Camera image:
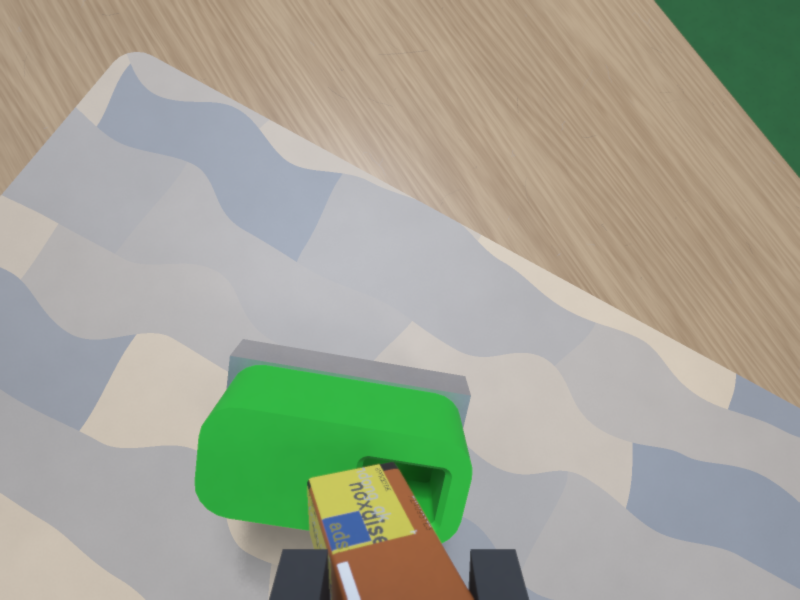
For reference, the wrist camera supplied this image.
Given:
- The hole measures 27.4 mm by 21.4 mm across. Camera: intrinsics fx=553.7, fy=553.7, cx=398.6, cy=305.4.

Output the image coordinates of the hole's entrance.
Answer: [399, 495]
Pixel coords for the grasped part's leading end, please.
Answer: [353, 499]
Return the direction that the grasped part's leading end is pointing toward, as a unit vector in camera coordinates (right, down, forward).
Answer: [-0.33, -0.31, 0.89]
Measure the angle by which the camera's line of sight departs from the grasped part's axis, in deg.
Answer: 40
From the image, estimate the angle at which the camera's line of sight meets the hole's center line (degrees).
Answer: 35
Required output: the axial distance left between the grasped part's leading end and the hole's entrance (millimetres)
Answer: 16.2
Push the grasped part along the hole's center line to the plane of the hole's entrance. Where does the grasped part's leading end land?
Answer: [356, 468]
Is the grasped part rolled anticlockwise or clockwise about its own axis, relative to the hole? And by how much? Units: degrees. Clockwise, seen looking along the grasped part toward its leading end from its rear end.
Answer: 10 degrees anticlockwise
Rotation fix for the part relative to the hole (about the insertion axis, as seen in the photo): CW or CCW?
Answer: CW
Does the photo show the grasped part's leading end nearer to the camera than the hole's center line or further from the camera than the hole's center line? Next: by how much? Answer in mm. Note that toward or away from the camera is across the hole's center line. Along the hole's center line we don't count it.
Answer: 9.3 mm nearer
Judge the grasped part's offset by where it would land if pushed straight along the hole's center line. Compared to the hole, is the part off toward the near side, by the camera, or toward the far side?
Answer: Toward the near side, 9.3 mm.
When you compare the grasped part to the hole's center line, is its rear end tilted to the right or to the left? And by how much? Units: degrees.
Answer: 19 degrees right
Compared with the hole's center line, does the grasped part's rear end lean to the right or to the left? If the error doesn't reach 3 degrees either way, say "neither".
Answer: right
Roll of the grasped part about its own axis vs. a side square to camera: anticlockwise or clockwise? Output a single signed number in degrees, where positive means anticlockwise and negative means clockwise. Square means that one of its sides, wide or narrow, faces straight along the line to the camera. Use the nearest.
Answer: -17
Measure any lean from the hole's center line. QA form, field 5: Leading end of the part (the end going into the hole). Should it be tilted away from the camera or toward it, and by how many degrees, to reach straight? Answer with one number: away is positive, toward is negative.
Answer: 2°
